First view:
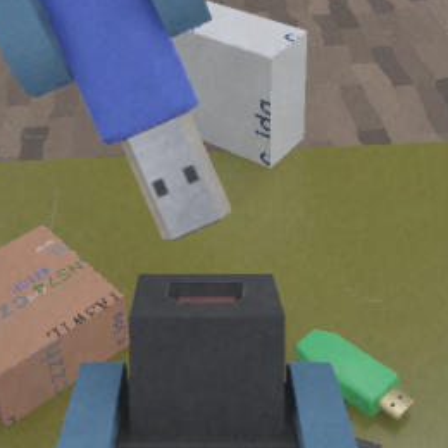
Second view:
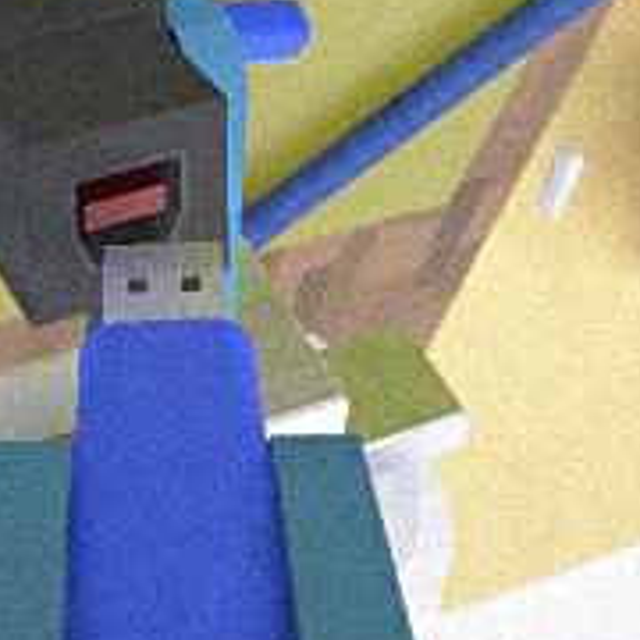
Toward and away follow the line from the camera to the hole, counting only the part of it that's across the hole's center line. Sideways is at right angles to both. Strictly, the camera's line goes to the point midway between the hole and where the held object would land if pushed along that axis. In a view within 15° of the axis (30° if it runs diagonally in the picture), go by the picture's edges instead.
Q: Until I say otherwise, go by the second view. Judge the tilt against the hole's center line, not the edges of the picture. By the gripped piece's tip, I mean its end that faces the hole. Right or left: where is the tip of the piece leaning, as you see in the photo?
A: right
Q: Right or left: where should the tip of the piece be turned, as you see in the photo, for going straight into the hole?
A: left
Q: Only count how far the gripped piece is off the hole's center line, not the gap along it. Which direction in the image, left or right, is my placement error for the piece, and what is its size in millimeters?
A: Left, 1 mm
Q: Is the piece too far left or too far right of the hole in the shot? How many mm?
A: Left, 1 mm
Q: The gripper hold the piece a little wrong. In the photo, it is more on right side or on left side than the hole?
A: Left side
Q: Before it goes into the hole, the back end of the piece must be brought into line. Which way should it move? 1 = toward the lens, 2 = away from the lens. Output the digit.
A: 2
